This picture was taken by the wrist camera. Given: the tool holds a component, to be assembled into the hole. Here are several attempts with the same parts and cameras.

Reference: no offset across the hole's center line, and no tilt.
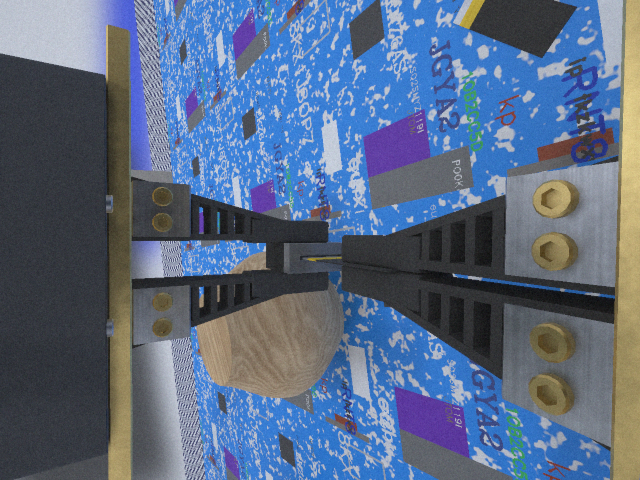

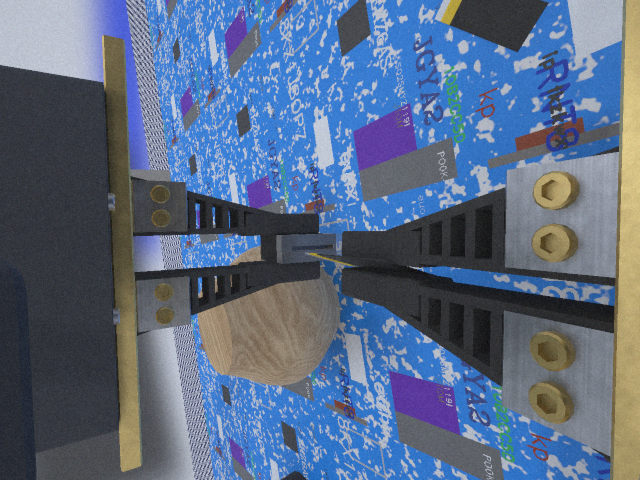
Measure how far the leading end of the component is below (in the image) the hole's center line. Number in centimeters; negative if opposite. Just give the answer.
0.39
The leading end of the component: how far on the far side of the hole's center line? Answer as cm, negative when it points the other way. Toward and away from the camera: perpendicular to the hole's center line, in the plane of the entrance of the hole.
0.07
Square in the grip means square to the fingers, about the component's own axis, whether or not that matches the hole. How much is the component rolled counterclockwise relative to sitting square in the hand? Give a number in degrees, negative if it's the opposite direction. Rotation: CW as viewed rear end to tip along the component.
-16
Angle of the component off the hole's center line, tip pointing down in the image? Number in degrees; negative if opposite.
1
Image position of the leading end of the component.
(325, 258)
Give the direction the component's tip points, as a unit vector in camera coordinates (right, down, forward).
[-0.46, 0.00, 0.89]

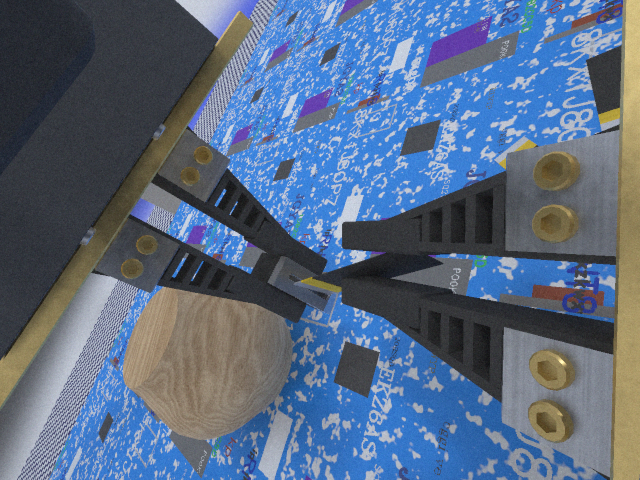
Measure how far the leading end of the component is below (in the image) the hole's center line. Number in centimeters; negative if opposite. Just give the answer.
0.03
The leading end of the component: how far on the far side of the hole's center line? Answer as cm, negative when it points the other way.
-0.01
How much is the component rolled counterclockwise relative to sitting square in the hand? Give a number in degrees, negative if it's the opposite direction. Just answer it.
-19
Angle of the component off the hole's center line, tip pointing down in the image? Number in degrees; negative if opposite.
23
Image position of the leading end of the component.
(312, 289)
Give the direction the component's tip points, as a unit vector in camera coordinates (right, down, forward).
[-0.67, 0.29, 0.68]

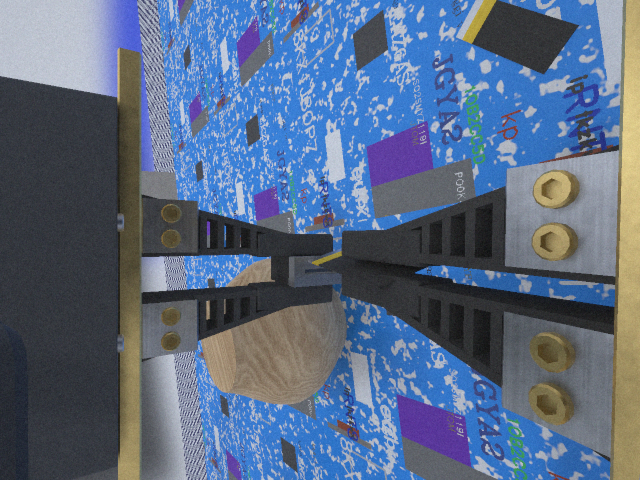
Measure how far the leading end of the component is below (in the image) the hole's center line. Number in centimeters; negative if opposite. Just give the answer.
-0.66
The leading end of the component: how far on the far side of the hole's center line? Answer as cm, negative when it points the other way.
-0.13
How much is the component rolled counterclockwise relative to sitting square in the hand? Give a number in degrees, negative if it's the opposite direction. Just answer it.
18
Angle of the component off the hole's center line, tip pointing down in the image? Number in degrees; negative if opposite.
-4
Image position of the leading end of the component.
(328, 253)
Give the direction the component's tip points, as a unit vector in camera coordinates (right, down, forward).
[-0.40, -0.08, 0.91]

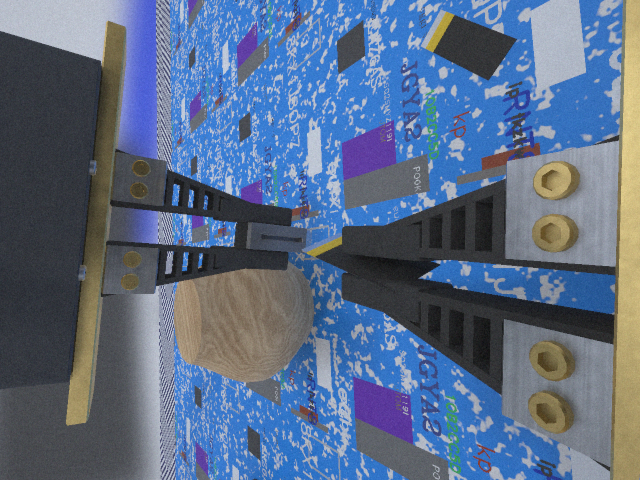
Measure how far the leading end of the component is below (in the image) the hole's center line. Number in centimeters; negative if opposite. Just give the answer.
0.04
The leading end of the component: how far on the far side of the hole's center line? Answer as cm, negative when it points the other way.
0.60
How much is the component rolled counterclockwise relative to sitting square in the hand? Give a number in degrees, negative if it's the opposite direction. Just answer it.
21
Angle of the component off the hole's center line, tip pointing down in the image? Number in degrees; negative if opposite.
-10
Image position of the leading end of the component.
(321, 241)
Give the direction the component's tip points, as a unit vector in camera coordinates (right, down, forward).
[-0.53, -0.20, 0.82]

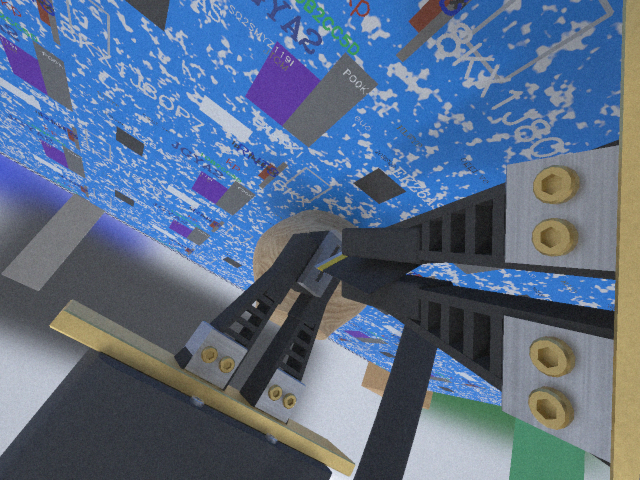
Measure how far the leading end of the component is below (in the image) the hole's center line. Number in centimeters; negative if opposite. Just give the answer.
-0.30
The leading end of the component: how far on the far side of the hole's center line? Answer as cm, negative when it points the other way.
-0.68
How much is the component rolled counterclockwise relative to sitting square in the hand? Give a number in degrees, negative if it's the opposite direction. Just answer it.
27
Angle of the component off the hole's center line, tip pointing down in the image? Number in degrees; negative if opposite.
-6
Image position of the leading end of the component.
(334, 256)
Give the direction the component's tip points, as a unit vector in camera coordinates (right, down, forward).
[-0.30, -0.07, 0.95]

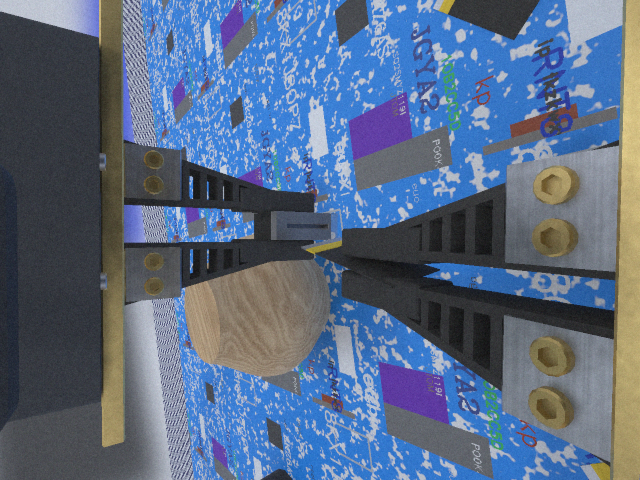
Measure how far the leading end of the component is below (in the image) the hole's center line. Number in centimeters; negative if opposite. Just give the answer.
0.64
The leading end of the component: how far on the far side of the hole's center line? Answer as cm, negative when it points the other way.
0.08
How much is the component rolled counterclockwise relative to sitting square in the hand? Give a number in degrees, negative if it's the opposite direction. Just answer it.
12
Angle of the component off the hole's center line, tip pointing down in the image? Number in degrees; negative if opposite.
-10
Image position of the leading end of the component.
(321, 242)
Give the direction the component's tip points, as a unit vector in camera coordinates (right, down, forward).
[-0.52, -0.19, 0.83]

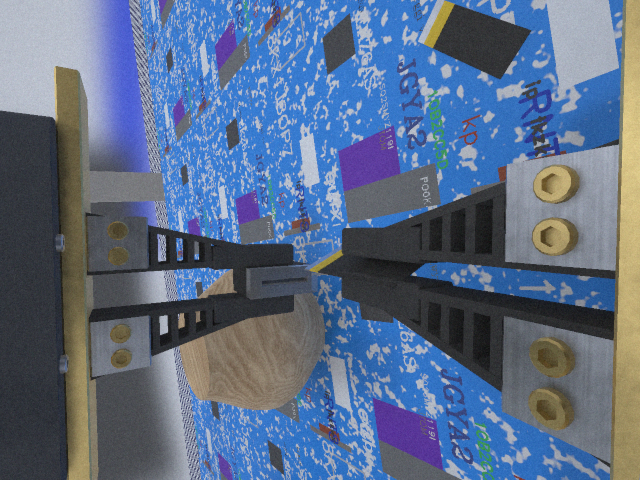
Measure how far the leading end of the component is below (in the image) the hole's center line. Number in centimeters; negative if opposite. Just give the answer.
-1.20
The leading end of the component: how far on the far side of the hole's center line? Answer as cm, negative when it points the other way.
0.92
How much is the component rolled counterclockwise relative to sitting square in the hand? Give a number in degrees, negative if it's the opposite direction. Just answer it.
27
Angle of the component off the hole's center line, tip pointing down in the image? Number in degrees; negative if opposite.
0
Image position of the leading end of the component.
(323, 257)
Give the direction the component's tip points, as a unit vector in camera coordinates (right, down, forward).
[-0.50, -0.02, 0.87]
